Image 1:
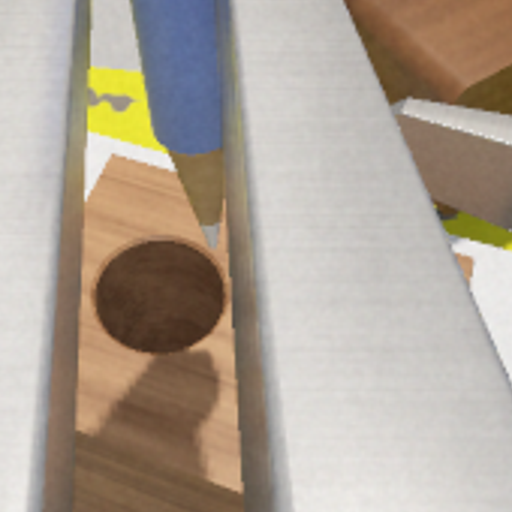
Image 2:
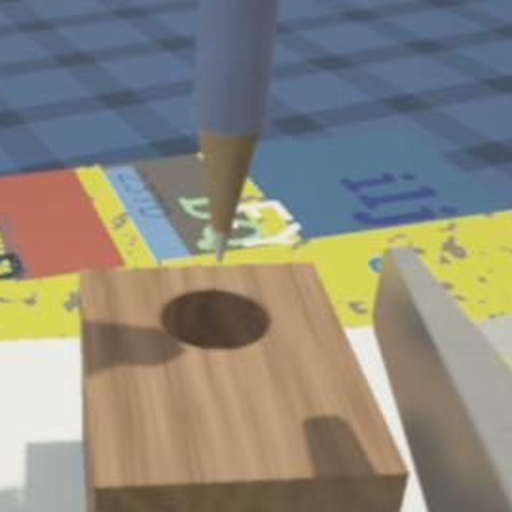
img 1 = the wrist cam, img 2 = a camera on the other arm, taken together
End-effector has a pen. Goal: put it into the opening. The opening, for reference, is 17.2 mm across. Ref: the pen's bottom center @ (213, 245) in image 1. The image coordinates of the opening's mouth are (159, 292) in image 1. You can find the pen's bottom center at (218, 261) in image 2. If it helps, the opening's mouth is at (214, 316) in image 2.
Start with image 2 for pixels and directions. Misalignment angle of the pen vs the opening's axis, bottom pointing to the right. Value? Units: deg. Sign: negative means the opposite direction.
-0.3
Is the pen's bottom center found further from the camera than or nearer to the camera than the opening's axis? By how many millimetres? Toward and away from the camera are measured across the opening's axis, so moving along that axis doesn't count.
nearer, 8.8 mm
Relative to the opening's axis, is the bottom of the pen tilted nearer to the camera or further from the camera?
nearer
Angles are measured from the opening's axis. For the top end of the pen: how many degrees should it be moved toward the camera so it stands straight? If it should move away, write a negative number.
+4.6°
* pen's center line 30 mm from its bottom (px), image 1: (185, 58)
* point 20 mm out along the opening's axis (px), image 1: (150, 190)
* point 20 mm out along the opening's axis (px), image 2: (222, 204)
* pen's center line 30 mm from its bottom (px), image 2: (235, 51)
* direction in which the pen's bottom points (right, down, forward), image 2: [-0.01, 0.87, 0.49]
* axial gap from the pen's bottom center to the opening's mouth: 15.4 mm
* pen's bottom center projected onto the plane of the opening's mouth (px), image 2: (212, 348)
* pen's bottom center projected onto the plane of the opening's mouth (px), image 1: (217, 323)
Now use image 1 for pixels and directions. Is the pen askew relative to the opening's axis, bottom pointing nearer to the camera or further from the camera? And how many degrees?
nearer, 3.0°
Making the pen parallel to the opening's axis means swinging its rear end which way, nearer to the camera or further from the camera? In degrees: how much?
nearer, 3.0°
